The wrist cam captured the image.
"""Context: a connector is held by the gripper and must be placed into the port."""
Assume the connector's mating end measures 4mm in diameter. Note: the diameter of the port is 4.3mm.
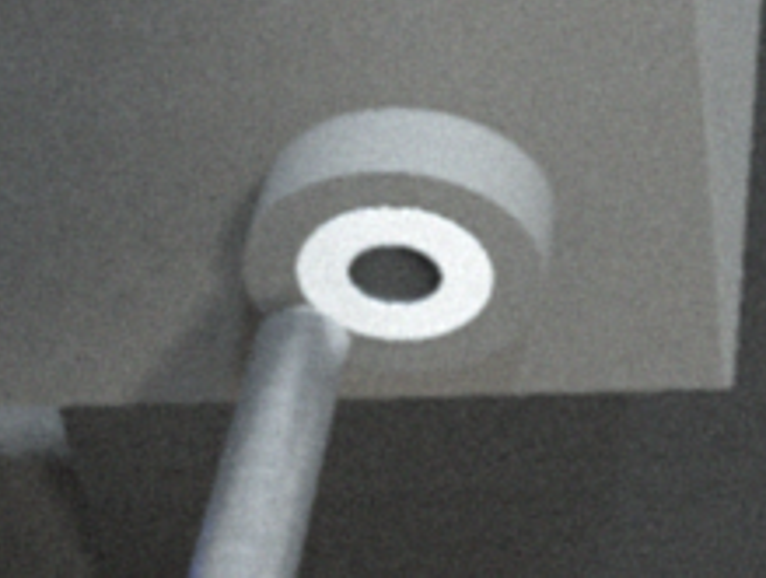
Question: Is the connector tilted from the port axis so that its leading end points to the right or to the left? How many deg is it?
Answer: 0°
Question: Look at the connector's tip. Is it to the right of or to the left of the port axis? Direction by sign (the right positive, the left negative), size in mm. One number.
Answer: -3
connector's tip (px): (306, 327)
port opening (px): (395, 274)
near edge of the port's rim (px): (403, 243)
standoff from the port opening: 3 mm
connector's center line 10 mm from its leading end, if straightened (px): (250, 544)
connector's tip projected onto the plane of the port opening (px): (319, 276)
